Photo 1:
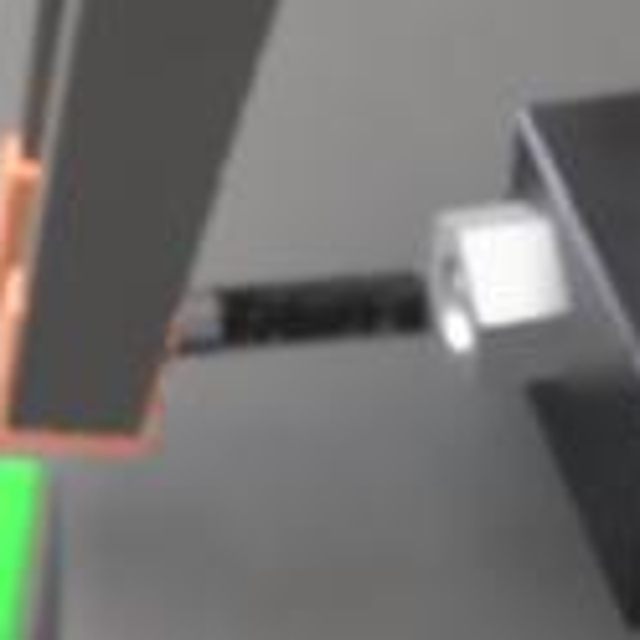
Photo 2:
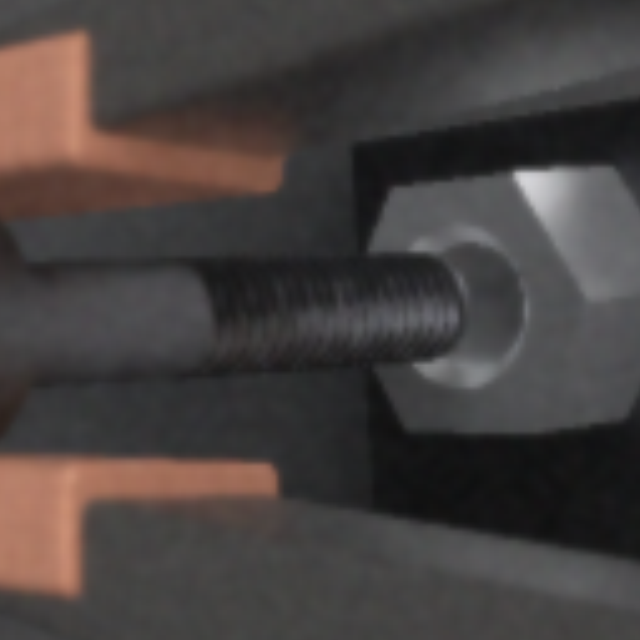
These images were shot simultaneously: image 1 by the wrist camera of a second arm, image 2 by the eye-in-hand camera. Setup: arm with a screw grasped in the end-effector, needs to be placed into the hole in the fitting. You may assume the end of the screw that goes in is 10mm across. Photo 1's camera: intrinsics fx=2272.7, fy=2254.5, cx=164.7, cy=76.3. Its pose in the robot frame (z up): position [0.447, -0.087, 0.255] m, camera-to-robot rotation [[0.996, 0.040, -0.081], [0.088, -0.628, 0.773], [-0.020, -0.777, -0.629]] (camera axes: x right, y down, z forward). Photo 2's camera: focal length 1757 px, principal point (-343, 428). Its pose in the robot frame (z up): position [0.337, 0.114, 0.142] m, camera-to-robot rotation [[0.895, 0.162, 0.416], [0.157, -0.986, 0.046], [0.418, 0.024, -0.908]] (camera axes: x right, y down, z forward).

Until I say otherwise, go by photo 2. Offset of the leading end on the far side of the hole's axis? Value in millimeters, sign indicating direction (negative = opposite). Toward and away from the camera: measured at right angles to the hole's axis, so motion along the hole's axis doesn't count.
-0.5

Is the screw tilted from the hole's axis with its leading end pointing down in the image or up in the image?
Down

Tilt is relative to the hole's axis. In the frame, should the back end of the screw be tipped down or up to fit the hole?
down

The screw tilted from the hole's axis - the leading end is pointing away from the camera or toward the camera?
Away

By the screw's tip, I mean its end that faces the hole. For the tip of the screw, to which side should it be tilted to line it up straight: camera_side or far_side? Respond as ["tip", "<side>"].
["tip", "camera_side"]
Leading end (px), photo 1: (424, 301)
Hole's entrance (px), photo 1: (455, 300)
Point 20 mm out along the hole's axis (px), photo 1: (316, 321)
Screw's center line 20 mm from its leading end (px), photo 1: (284, 313)
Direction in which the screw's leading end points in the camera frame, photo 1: [0.99, -0.07, 0.11]
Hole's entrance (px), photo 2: (457, 307)
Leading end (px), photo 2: (425, 307)
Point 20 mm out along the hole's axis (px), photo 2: (286, 326)
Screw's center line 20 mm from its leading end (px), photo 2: (256, 314)
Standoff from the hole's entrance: 4.4 mm
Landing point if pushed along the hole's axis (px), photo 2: (461, 303)
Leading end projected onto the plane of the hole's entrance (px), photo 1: (455, 297)

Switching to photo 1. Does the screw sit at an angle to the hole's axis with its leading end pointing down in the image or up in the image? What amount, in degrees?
3° down

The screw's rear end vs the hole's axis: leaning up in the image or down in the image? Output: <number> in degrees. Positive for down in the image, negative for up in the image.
-3
